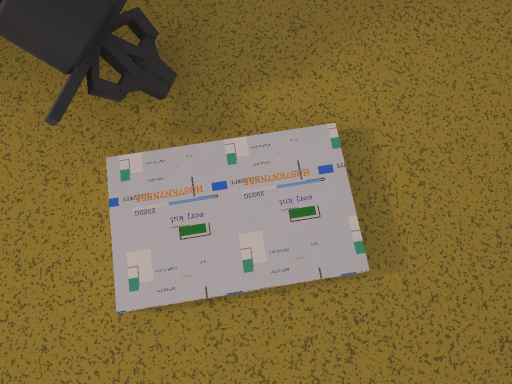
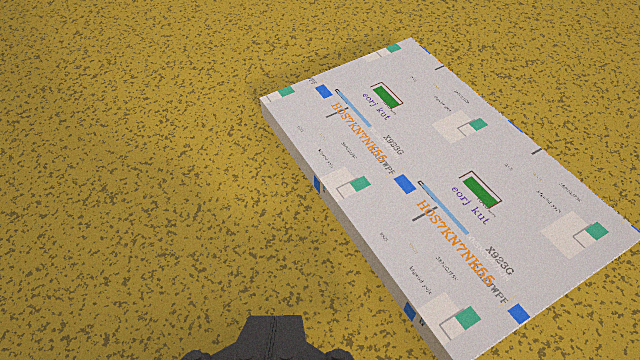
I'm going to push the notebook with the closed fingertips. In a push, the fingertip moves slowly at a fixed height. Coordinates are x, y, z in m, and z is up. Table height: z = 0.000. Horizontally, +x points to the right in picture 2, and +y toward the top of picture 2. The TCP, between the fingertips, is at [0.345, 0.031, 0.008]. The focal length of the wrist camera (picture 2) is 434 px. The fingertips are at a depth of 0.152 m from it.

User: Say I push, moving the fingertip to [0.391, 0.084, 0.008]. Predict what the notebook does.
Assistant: It slides along with almost no turn.

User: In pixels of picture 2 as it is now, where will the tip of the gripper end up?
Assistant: [391, 199]

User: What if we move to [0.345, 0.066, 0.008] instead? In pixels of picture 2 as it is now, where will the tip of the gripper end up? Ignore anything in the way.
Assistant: [281, 238]
